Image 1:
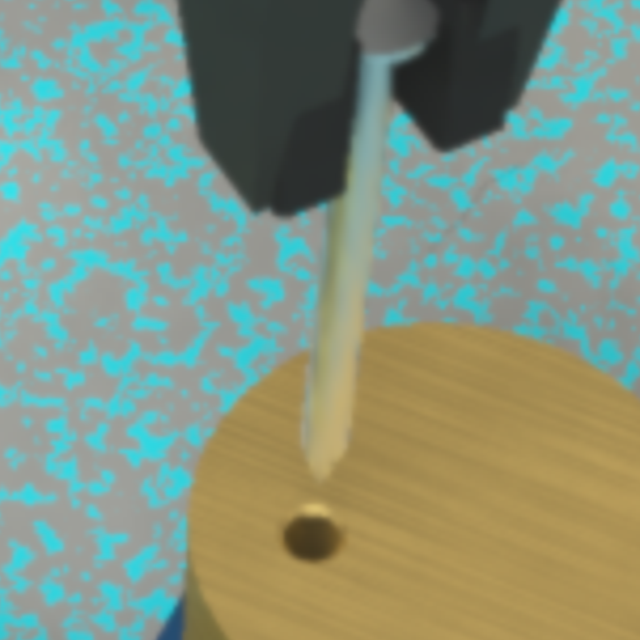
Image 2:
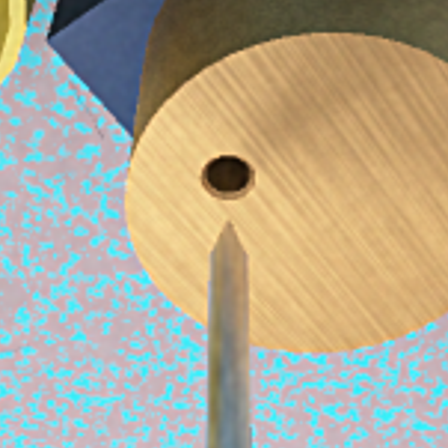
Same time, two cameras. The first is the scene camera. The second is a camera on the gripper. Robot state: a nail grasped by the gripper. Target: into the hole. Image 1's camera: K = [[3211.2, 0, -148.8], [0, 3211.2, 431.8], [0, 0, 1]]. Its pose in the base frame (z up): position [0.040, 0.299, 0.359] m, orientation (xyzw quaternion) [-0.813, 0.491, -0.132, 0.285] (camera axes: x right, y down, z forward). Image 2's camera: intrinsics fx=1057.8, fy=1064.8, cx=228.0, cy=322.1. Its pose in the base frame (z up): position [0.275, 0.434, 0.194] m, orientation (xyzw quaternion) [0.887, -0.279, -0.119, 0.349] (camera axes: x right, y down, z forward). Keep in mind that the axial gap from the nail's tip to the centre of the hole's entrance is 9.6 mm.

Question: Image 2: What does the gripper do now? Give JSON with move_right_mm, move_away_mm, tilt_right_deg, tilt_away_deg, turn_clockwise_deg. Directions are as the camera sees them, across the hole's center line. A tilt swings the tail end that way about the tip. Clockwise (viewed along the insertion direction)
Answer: {"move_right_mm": -0.2, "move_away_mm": -0.1, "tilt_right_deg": -1, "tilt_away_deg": 0, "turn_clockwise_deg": 0}
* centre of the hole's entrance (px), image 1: [312, 533]
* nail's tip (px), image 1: [319, 481]
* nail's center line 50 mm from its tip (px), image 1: [357, 163]
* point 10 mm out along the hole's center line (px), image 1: [317, 478]
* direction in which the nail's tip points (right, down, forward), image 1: [0.05, 0.59, 0.80]
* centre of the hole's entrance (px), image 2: [228, 177]
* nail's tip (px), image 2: [228, 222]
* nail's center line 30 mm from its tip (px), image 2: [228, 394]
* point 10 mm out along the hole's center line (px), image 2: [227, 223]
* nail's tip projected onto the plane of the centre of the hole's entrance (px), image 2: [229, 178]
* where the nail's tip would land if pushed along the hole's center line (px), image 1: [314, 533]
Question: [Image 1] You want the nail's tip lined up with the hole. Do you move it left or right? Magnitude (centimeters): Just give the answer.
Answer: 0.0 cm
